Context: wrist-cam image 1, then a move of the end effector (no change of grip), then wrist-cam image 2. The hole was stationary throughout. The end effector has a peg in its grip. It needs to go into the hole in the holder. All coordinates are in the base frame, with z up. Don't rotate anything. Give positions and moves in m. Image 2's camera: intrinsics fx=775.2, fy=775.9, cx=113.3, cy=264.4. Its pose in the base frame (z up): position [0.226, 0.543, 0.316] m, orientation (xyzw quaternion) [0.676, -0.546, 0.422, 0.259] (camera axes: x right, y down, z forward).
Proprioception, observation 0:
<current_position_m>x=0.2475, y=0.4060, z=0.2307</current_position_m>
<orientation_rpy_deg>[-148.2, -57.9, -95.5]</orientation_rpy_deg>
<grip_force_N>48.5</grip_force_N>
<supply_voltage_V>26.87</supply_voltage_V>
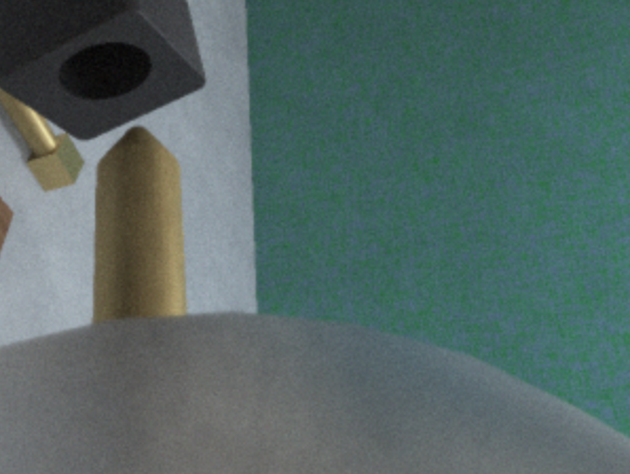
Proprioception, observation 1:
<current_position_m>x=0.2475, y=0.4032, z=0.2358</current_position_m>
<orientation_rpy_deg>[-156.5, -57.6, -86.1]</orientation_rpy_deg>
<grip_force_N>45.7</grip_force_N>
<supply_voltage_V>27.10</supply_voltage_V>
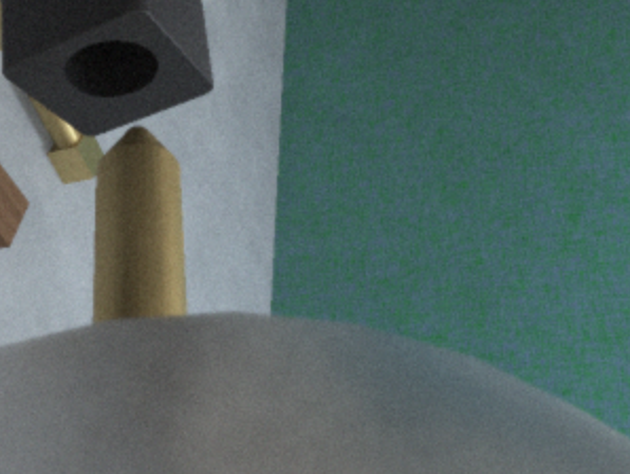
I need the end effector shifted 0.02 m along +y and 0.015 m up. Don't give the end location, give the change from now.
x=0.0000, y=0.0200, z=0.0150
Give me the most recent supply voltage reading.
27.10 V
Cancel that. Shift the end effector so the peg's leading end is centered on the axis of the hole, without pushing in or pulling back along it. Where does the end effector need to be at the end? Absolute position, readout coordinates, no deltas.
x=0.2469, y=0.4058, z=0.2312
